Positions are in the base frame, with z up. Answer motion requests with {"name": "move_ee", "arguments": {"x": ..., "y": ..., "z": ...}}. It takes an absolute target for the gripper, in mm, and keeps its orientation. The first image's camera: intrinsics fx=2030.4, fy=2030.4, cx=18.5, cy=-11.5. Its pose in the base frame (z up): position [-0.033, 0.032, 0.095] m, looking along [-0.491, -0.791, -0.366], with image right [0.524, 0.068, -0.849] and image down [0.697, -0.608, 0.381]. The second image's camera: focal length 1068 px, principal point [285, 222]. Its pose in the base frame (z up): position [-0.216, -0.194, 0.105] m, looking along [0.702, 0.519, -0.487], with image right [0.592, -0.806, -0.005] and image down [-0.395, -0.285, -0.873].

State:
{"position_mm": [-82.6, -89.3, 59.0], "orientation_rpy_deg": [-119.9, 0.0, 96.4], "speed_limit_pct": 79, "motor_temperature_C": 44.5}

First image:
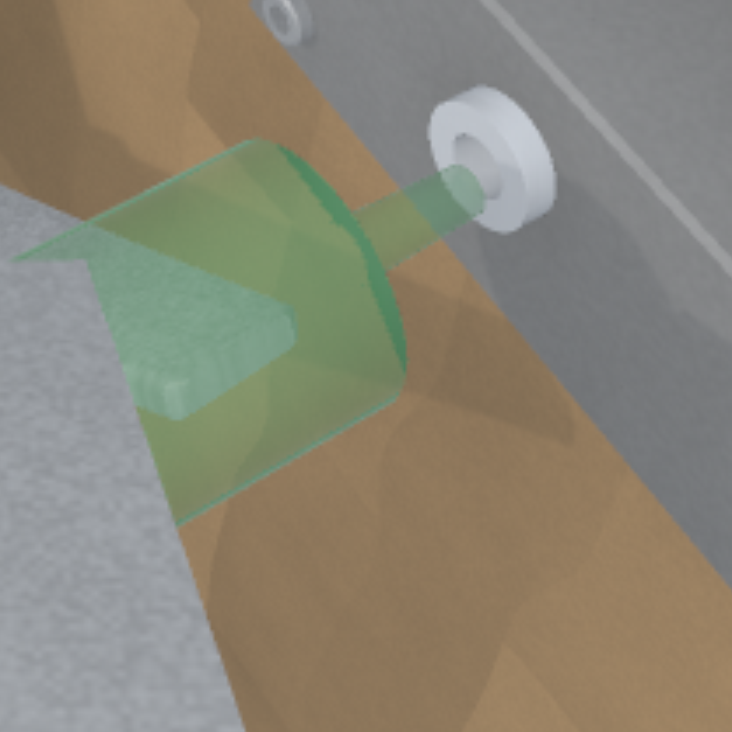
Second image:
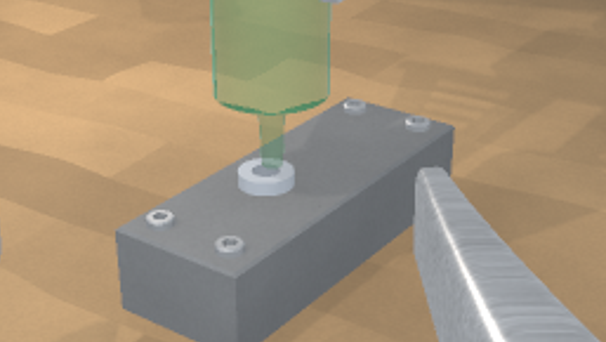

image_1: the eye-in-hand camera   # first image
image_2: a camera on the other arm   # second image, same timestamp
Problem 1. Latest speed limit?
79%
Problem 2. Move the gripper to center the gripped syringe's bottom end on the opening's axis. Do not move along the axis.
{"name": "move_ee", "arguments": {"x": -83.3, "y": -88.4, "z": 59.0}}
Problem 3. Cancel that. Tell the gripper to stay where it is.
{"name": "move_ee", "arguments": {"x": -82.6, "y": -89.3, "z": 59.0}}
